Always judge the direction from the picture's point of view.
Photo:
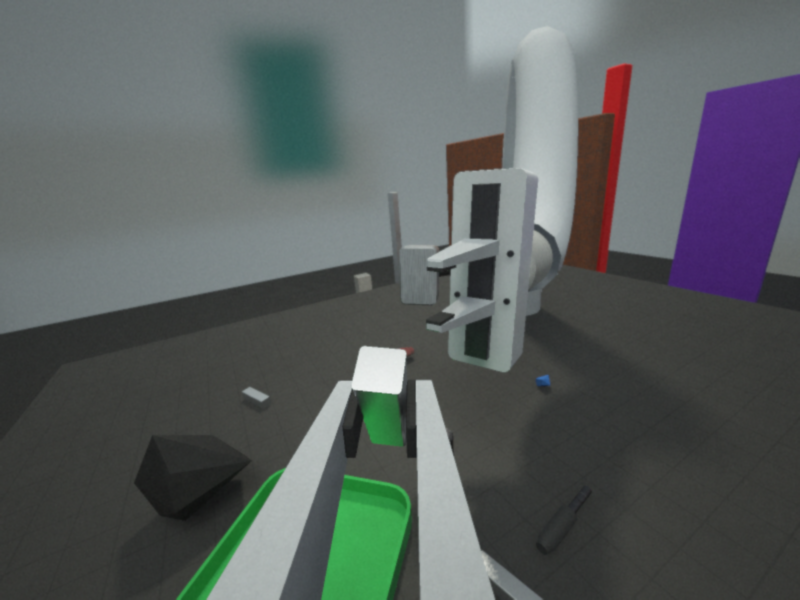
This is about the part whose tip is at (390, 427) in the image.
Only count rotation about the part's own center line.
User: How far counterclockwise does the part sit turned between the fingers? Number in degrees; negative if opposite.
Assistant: -7
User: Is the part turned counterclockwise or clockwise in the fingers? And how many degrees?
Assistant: 7° clockwise
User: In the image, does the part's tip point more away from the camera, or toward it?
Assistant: away
